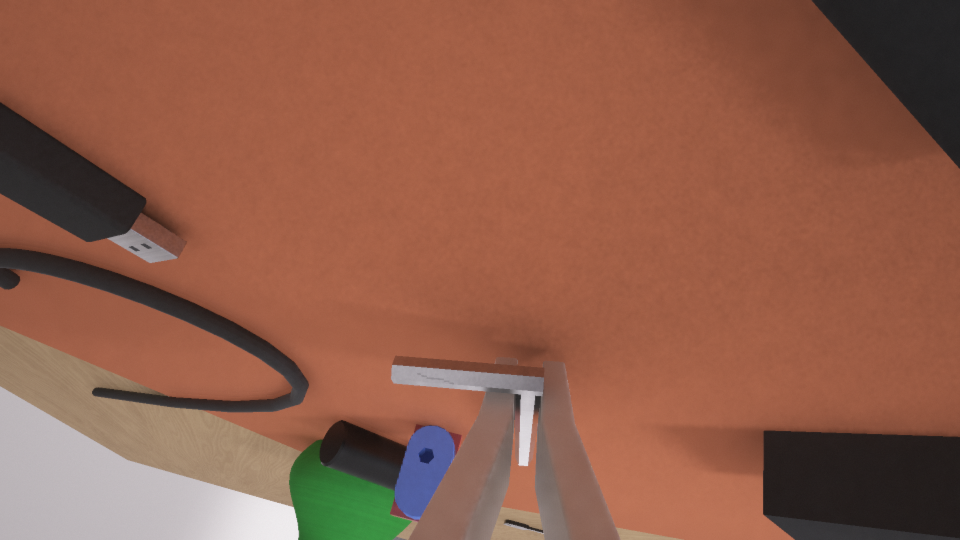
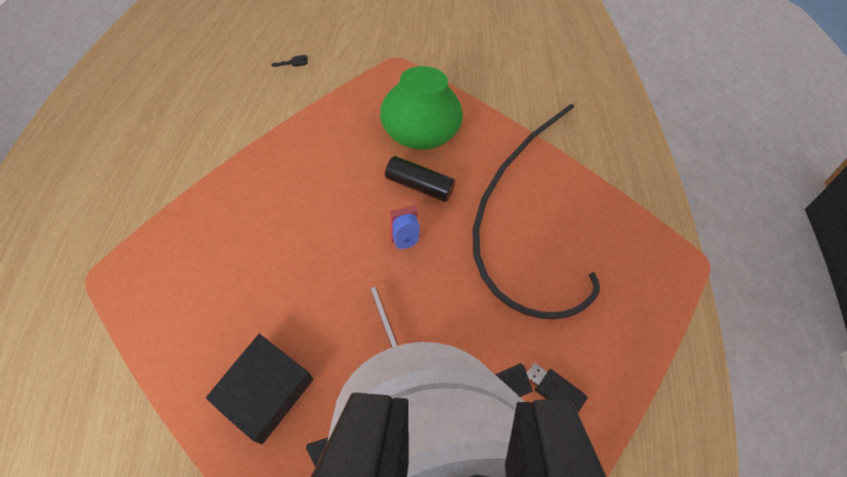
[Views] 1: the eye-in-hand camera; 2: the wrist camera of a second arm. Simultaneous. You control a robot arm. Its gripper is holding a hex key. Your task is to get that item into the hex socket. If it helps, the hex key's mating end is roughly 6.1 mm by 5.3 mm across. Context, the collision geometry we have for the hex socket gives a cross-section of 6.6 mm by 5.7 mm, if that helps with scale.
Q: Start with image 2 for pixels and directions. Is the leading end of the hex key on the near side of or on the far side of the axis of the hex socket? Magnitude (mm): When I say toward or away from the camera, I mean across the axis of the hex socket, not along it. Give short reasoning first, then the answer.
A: Image 2: tip at (373, 288), hex socket at (408, 239)
Image 1: tip at (523, 457), hex socket at (426, 455)
Let g be the gap along the axis, d the offset away from image 2's camera, and s the offset to the right in image 2
s ≈ -36.8 mm
In image 2 it looks 24.3 mm out along the axis: 0.87 g + 0.5 d + 0.03 s = 24.3
In image 1 it looks -15.2 mm out along the axis: 0.21 g + 0.83 d + 0.51 s = -15.2
Solving: g = 31.3 mm, d = -3.6 mm
Final answer: 3.6 mm to the near side
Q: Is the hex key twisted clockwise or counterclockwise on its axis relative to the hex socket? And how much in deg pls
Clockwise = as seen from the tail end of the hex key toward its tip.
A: 8° counterclockwise
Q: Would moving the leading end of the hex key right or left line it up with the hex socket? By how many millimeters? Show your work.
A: Tip at (373, 288), hex socket at (408, 239)
Gap along the axis ≈ 31.8 mm
Pushed straight in, it lands at (362, 252)
Its miss has a component of 47.9 px left
Scale that way ≈ 1.3 px/mm
Offset = 47.9 / 1.3 = 36.8 mm
Final answer: 36.8 mm right
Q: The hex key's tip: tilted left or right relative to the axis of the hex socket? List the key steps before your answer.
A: Tip at (373, 288)
30 mm back along its center line: (386, 324)
If it were straight, that would be at (384, 325)
The difference has a component of 2.0 px right
At about 1.43 px/mm, that's 2.0 / 1.43 = 1.4 mm
Its tail end leans asin(1.4 / 30) = 3° that way, so its tip points left
Final answer: left
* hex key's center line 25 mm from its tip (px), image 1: (524, 441)
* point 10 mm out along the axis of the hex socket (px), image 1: (423, 450)
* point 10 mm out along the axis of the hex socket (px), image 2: (412, 250)
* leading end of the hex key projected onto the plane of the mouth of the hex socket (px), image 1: (518, 473)
